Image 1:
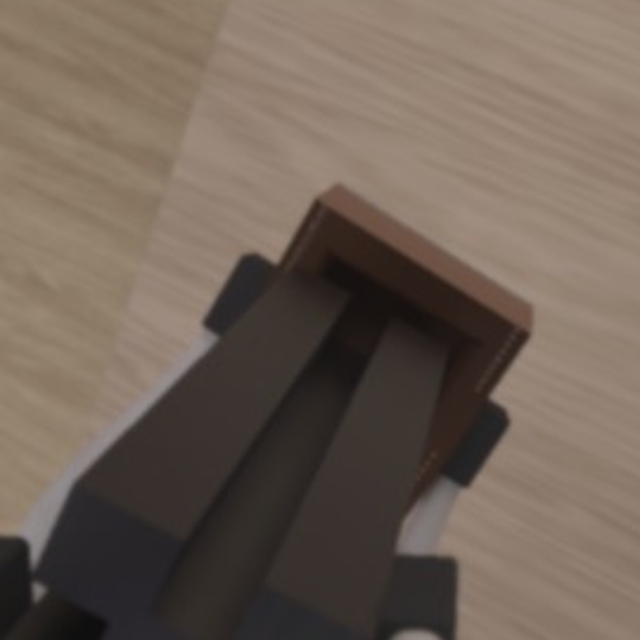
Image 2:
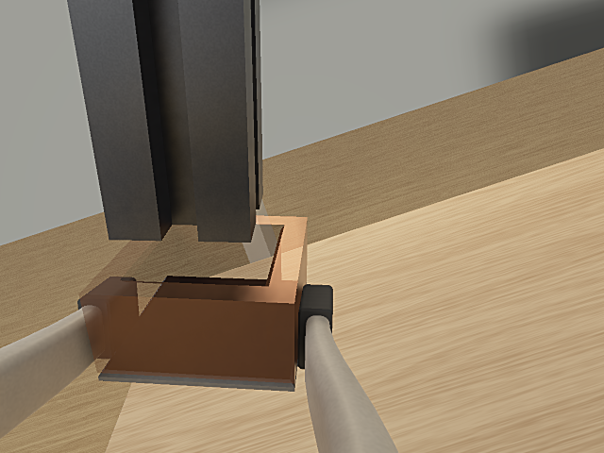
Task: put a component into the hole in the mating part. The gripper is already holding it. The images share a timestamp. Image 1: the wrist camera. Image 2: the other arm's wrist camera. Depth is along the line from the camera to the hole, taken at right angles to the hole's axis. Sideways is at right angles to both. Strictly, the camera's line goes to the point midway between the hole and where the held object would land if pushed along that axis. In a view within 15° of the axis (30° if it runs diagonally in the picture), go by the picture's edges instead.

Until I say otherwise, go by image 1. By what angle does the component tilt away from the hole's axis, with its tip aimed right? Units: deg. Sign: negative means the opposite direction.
-1
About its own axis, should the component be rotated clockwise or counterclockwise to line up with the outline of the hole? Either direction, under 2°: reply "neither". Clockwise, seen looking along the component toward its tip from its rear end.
Clockwise
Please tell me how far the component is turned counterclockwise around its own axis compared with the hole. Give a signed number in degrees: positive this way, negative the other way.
4
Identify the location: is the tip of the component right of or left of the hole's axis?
Left
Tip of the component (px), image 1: (333, 378)
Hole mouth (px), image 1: (359, 369)
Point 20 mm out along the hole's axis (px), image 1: (340, 402)
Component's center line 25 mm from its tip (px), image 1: (307, 425)
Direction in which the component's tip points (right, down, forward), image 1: [0.13, -0.33, 0.93]
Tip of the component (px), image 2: (195, 214)
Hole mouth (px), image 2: (212, 249)
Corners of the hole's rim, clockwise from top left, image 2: (172, 222), (280, 226), (264, 283), (126, 278)
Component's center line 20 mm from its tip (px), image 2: (188, 131)
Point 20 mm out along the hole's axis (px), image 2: (205, 172)
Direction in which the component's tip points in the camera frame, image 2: [-0.02, 0.91, 0.41]
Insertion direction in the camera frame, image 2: [0.00, 0.91, 0.41]
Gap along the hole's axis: 10 mm
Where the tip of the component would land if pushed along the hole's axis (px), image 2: (199, 250)
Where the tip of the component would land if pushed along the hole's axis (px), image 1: (343, 363)
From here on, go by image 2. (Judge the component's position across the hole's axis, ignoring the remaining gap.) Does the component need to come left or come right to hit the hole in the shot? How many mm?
Right, 3 mm
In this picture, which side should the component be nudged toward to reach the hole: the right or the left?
It should be nudged toward the right.
